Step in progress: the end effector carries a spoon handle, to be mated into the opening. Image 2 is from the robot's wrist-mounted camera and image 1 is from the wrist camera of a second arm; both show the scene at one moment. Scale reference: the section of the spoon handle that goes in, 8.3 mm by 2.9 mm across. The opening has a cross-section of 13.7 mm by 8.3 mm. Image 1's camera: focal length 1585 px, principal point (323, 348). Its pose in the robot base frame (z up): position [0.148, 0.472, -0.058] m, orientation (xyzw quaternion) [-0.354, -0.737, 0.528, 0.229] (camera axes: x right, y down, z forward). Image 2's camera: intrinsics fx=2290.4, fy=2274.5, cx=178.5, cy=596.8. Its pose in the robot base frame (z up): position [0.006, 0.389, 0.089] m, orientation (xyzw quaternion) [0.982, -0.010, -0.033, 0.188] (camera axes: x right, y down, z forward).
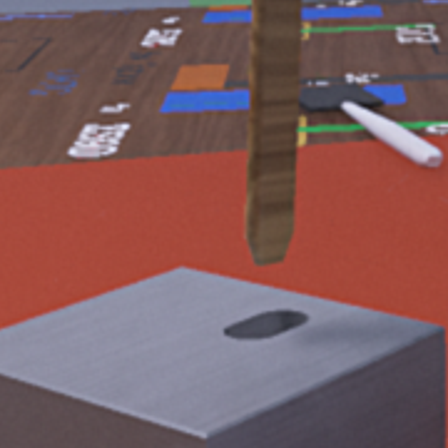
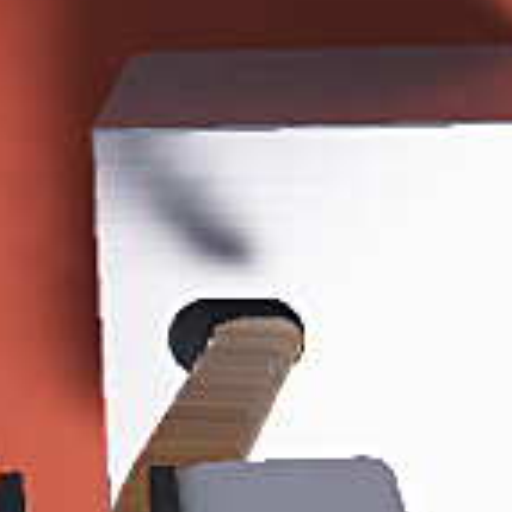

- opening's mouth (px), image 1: (266, 324)
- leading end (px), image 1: (268, 262)
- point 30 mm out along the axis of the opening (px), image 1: (255, 109)
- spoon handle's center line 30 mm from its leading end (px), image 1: (276, 33)
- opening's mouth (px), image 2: (236, 338)
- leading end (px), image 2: (265, 327)
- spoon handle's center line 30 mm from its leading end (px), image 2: (214, 419)
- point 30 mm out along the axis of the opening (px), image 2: (223, 429)
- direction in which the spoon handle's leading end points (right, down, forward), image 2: [0.17, -0.36, 0.92]
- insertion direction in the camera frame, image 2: [0.06, -0.37, 0.93]
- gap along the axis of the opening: 10 mm
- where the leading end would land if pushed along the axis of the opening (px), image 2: (267, 299)
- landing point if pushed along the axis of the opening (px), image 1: (272, 336)
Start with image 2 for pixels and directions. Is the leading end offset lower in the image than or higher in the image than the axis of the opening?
higher
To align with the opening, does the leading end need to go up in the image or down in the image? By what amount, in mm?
down, 4 mm
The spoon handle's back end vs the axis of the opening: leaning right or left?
left
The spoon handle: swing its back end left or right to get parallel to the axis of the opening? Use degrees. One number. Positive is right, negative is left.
6
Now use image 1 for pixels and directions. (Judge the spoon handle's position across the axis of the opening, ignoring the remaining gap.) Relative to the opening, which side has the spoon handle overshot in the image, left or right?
Right
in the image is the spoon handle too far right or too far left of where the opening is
too far right
